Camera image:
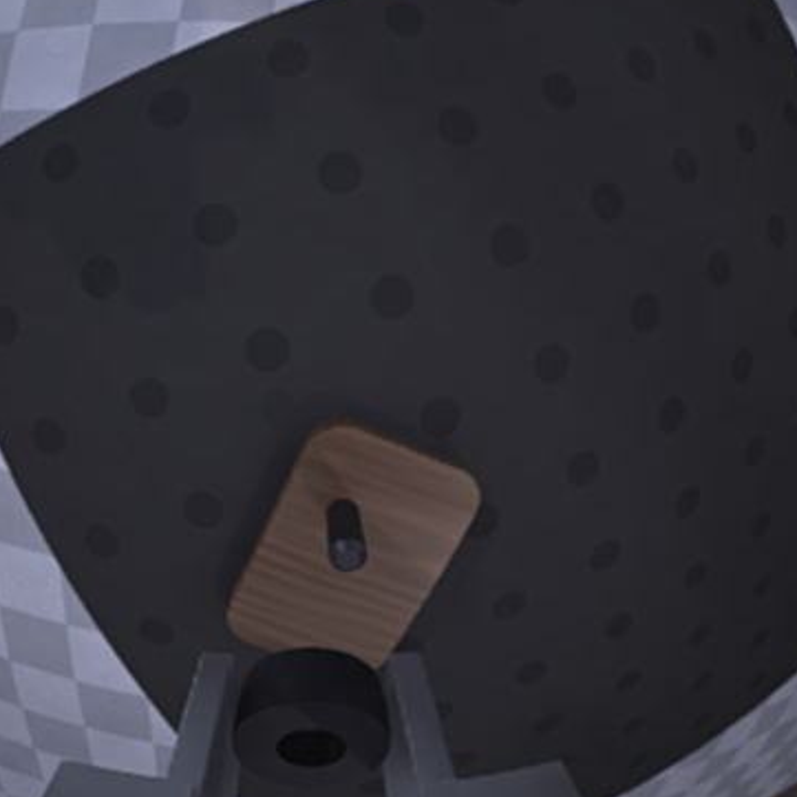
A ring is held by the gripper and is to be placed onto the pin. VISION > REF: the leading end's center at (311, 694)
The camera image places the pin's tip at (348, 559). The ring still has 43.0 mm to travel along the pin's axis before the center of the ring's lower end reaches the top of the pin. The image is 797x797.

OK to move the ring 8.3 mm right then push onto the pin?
Yes. It's already straight, so go ahead.
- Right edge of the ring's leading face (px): (382, 689)
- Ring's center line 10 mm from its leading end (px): (311, 740)
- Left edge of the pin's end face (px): (336, 560)
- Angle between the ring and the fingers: 3°
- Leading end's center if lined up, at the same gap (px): (365, 688)
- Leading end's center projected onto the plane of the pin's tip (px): (311, 564)
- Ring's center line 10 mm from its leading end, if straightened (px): (311, 738)
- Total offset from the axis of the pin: 8.3 mm
